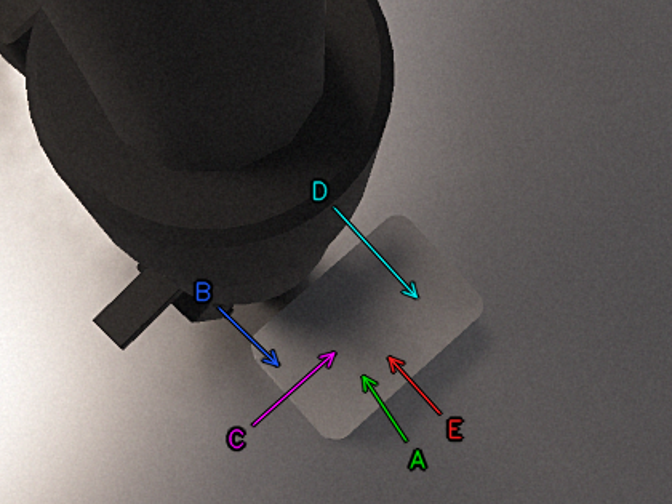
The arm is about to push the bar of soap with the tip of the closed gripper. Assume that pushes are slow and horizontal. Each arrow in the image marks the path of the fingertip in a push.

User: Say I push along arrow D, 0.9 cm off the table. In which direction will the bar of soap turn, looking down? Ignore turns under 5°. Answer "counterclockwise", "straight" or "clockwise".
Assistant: clockwise
